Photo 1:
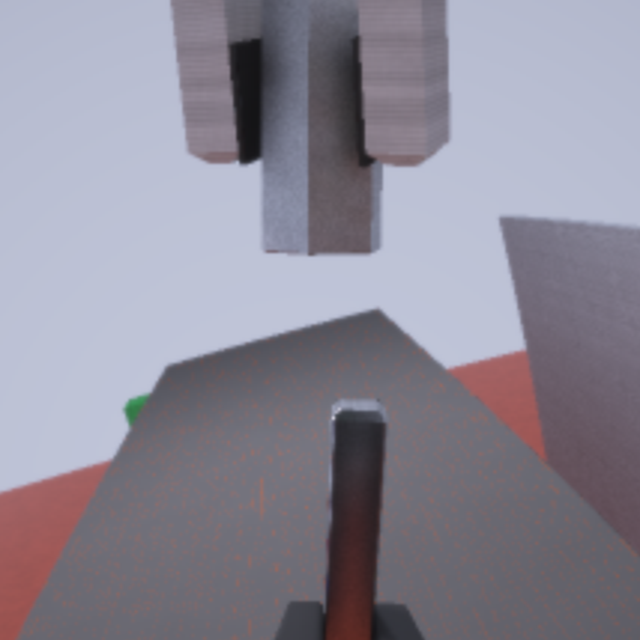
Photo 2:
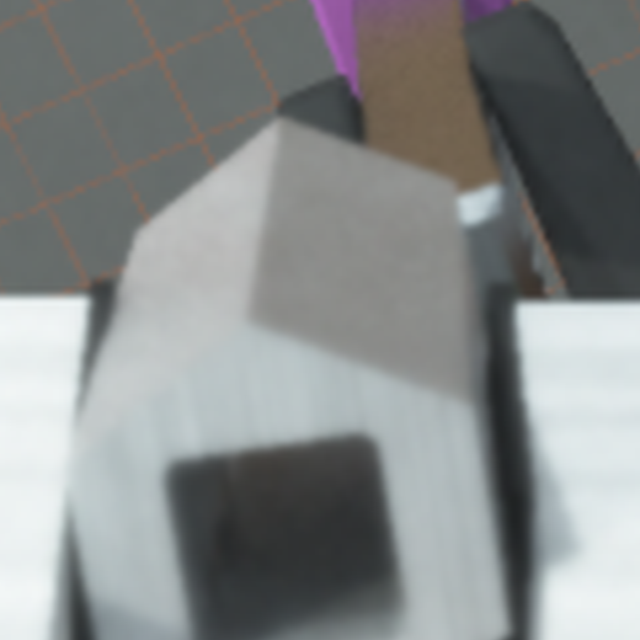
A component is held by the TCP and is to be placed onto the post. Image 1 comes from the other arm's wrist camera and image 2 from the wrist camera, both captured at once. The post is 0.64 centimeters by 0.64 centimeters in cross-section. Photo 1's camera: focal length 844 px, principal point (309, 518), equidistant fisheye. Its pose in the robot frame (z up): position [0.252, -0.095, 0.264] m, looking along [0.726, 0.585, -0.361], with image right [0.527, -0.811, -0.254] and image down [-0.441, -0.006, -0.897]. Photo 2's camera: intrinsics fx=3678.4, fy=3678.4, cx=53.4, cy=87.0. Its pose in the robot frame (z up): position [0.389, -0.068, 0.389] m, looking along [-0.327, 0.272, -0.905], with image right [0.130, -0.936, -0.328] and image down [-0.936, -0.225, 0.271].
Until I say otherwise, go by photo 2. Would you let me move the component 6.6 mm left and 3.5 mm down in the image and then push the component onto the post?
No. That move goes the wrong way. Roll the component 11° counterclockwise, as seen from its back end. Move the component 6.6 mm right and 3.5 mm down in the image. Then slide it straight on.
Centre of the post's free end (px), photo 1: (359, 405)
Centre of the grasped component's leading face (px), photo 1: (322, 250)
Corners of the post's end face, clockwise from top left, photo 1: (336, 398), (381, 400), (383, 412), (336, 410)
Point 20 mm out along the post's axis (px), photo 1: (366, 232)
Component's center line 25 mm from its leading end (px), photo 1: (323, 42)
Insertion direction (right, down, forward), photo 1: [-0.03, 0.92, 0.39]
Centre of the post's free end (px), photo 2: (461, 277)
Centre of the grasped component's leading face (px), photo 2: (311, 295)
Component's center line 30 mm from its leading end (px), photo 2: (288, 528)
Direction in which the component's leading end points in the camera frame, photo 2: [0.09, -0.19, 0.98]
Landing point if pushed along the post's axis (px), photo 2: (310, 198)
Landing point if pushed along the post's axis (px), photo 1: (318, 391)
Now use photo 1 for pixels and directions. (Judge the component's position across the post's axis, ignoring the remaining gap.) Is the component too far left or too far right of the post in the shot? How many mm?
Left, 4.9 mm
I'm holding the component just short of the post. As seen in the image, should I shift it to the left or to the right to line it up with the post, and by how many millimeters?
To the right, 4.9 mm
